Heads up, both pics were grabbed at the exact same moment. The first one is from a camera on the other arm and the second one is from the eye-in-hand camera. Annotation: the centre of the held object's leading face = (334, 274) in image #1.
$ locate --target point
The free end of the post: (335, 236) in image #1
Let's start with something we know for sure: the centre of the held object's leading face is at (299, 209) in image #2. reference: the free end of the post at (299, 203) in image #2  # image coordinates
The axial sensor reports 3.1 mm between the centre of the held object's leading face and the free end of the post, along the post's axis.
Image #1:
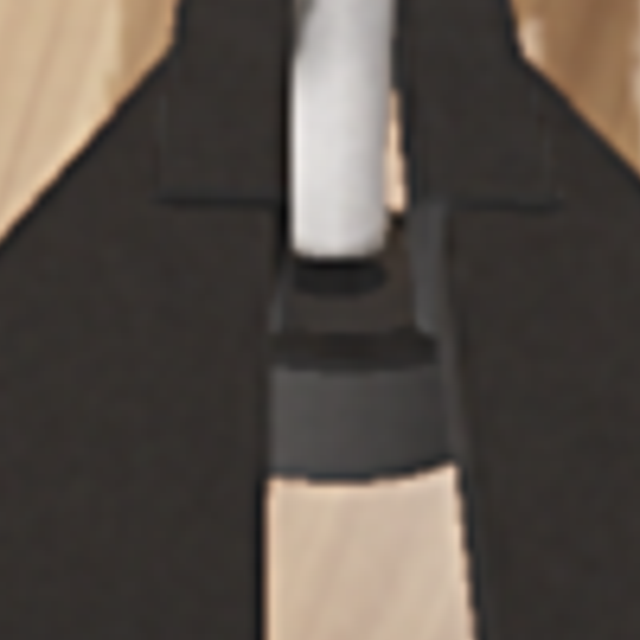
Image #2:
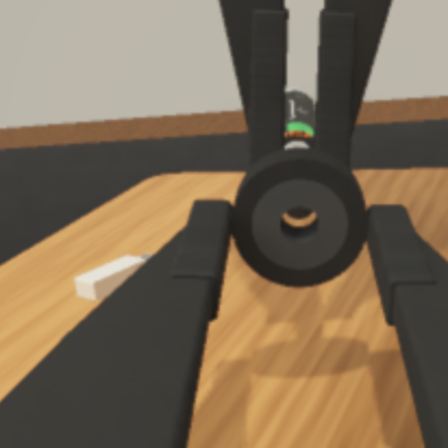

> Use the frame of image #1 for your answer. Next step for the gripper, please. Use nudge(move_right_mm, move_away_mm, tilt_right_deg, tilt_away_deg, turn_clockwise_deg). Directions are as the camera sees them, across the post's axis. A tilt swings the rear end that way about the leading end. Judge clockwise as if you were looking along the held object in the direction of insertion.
nudge(0.0, -0.1, 0, -1, 0)
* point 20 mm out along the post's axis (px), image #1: (327, 475)
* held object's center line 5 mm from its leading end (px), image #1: (332, 335)
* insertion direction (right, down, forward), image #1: [0.02, -0.97, -0.26]
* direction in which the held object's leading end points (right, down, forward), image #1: [0.03, -0.96, -0.27]
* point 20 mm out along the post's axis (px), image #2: (300, 236)
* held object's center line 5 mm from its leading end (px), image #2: (299, 217)
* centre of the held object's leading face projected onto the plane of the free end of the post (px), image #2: (299, 204)
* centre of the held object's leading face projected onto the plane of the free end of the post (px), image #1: (335, 235)
